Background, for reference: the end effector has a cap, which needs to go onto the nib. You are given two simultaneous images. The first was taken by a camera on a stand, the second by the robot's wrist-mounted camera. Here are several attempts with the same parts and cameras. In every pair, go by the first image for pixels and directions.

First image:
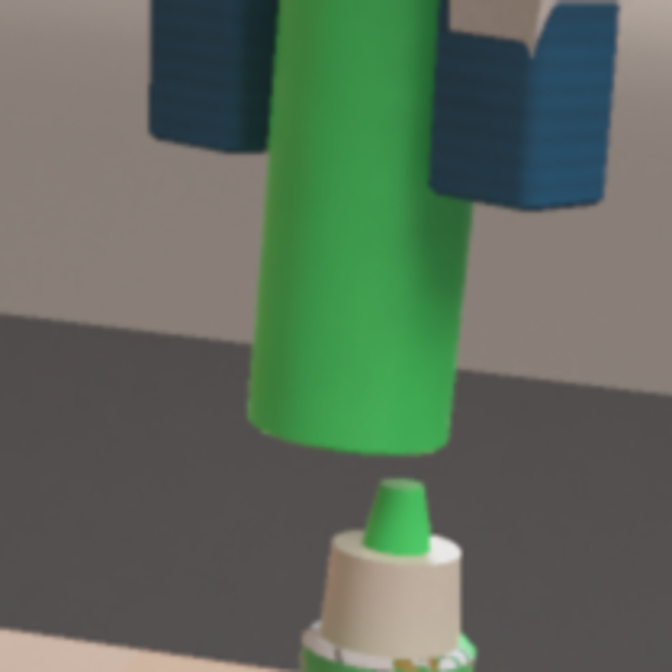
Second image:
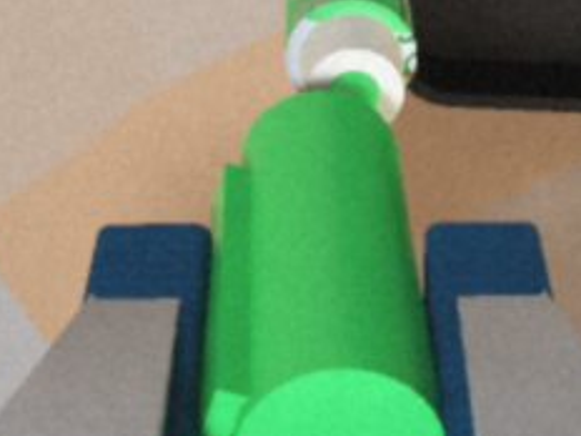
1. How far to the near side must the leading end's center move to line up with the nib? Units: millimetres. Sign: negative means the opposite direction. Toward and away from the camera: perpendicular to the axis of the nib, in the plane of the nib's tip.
+0.3
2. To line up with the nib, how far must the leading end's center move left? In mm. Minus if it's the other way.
-4.5
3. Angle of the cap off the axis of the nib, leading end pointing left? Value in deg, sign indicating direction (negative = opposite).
+1.6
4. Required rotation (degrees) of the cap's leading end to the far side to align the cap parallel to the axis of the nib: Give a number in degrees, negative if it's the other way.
+0.4
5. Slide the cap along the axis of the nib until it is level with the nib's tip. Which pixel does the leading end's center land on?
(344, 477)

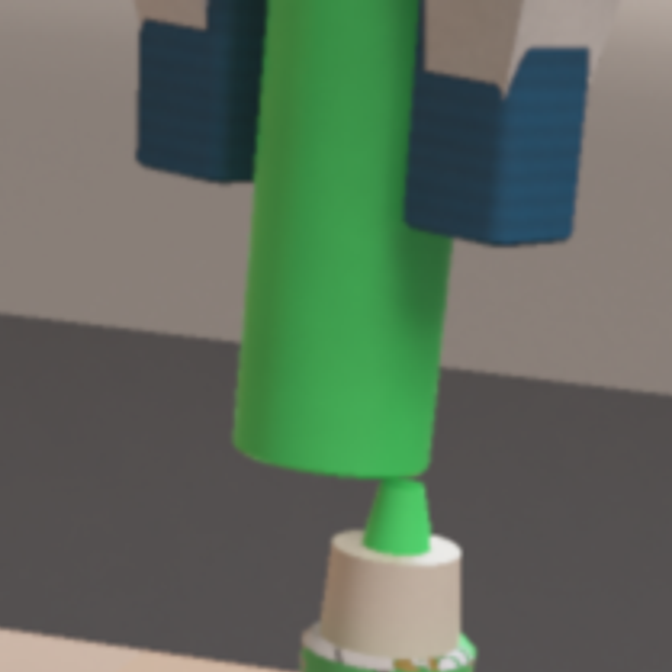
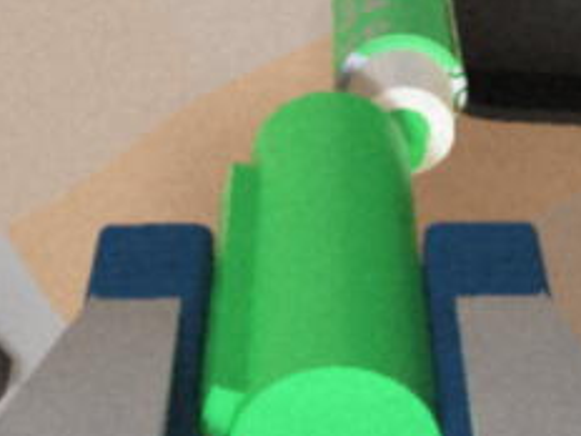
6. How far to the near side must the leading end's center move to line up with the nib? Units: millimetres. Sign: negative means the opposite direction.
+4.8
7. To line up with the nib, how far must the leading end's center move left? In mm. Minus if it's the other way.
-5.8
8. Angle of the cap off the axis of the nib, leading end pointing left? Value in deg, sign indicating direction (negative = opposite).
+1.8
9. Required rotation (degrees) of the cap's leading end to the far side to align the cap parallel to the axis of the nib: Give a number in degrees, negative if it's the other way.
+2.0
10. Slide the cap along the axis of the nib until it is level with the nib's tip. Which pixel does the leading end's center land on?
(330, 463)

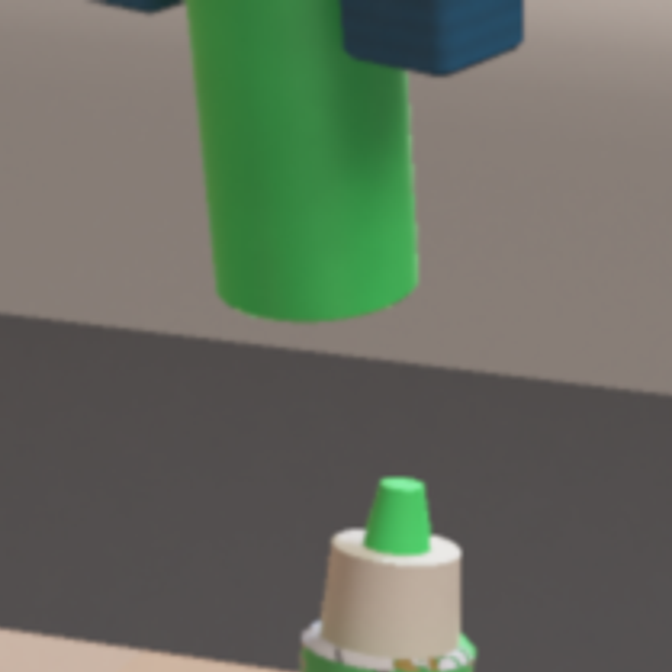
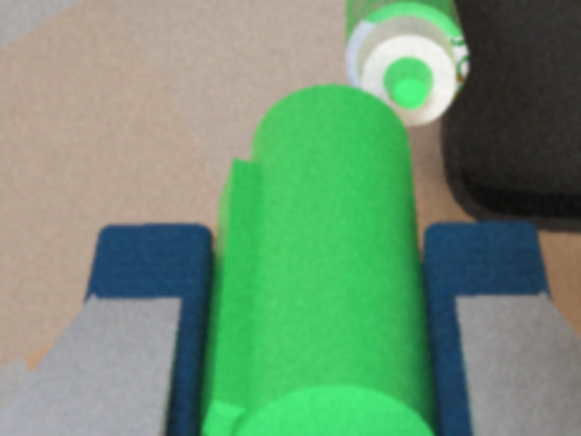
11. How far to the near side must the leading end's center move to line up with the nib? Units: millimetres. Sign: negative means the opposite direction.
+3.8
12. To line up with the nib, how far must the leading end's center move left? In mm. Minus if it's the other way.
-7.6
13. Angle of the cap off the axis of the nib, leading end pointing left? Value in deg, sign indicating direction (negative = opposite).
-7.8
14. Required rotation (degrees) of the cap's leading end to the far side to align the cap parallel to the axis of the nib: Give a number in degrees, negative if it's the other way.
-11.3
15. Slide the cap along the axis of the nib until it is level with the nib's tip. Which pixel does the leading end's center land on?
(306, 464)

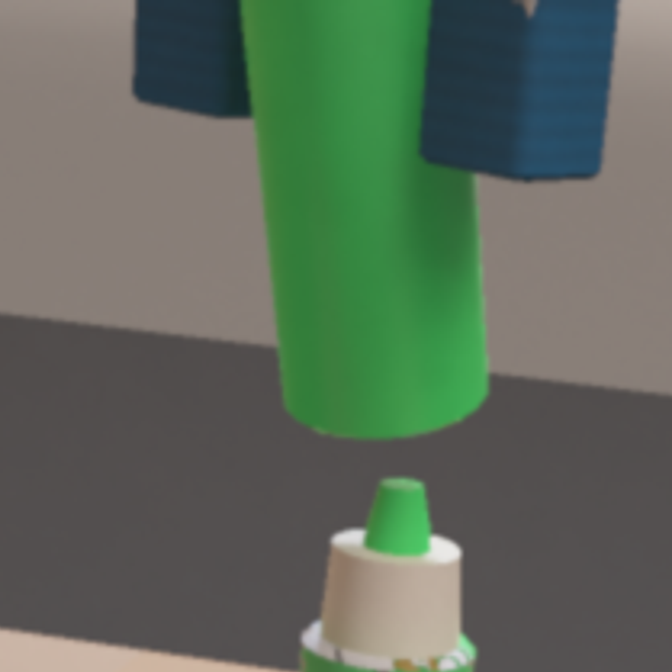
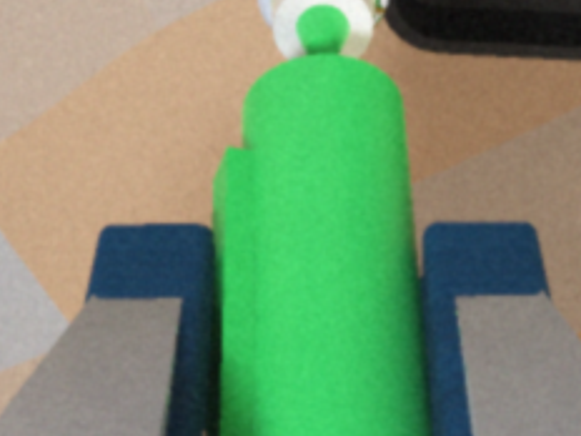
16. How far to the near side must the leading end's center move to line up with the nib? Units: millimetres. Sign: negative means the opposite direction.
-2.0
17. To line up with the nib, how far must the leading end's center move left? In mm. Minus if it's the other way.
-1.7
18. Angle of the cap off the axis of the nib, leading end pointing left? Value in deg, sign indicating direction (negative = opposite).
-8.5
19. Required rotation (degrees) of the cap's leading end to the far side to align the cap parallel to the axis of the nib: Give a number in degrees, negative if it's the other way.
-12.9
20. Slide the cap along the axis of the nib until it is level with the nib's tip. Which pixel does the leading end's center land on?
(379, 488)

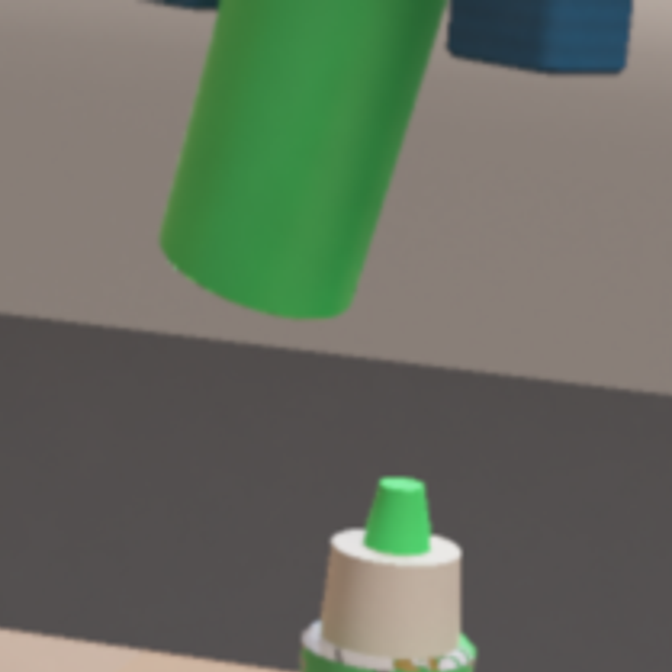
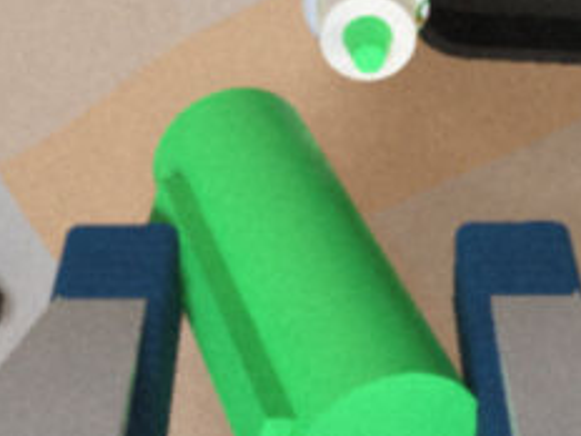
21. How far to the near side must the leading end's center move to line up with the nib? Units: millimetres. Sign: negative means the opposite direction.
+6.7
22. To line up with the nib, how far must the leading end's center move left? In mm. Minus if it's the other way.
-12.4
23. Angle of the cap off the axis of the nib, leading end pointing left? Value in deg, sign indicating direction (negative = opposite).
+13.2
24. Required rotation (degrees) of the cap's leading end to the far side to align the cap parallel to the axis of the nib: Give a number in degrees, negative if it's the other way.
-12.5
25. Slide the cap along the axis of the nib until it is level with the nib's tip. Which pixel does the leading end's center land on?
(246, 450)

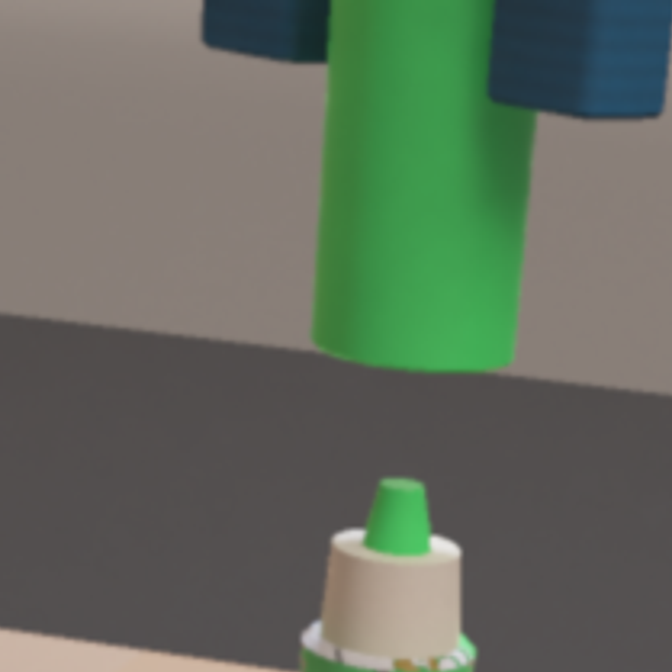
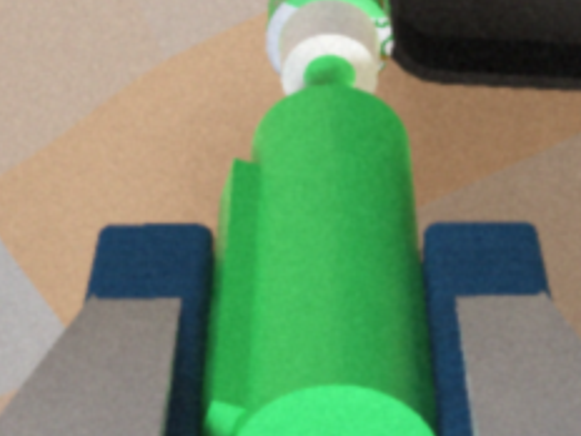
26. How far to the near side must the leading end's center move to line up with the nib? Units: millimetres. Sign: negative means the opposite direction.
0.0
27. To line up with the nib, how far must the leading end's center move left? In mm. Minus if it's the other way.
0.0
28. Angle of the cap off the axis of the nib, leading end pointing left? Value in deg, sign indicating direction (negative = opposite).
0.0
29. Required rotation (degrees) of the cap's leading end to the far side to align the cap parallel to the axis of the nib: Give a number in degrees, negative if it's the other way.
0.0
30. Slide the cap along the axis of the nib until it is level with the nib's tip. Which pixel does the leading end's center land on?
(401, 484)
